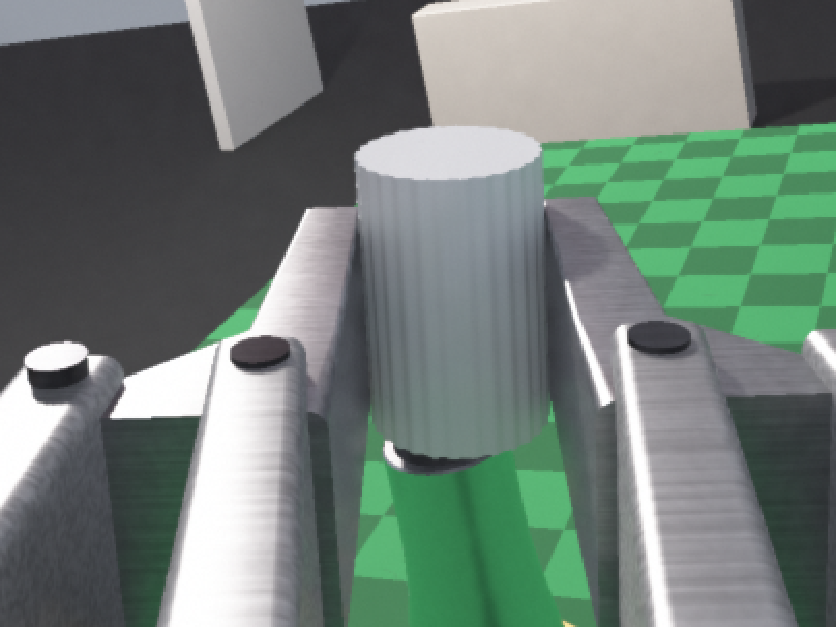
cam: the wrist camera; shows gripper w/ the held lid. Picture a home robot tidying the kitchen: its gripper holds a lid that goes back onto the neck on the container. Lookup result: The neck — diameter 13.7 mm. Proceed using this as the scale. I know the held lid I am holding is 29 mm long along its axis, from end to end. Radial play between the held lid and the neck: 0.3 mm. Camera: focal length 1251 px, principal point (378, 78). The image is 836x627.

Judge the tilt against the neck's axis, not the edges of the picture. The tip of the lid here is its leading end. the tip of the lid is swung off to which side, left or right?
left
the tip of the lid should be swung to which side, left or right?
right
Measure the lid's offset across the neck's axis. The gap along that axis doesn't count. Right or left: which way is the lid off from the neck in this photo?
It's off to the right.
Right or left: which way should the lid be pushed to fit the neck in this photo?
It should be pushed to the left.
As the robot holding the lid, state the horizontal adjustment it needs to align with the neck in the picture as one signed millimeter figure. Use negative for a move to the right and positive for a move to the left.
+2.2 mm
